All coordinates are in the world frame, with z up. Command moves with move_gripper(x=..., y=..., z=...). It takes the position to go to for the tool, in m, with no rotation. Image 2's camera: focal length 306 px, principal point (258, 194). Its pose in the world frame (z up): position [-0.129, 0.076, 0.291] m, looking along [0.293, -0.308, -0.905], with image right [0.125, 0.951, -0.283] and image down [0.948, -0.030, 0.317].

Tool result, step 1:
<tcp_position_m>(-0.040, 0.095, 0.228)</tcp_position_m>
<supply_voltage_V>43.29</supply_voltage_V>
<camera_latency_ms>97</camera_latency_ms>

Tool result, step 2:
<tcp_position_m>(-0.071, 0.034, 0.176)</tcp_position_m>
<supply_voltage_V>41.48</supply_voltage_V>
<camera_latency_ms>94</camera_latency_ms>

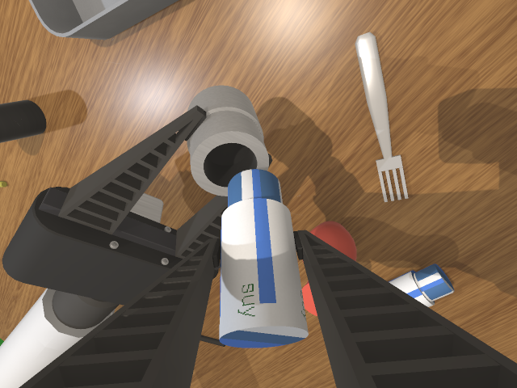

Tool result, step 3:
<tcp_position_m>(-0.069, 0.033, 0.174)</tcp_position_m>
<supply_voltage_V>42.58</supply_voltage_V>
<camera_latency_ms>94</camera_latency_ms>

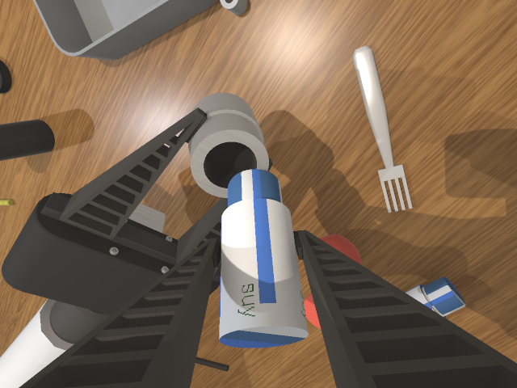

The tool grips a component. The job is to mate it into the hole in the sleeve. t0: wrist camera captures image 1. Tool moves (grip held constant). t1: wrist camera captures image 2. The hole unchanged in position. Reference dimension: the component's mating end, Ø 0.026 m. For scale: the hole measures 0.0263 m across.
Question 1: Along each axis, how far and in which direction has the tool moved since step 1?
(-0.029, -0.062, -0.054)
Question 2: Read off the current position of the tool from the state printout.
(-0.069, 0.033, 0.174)
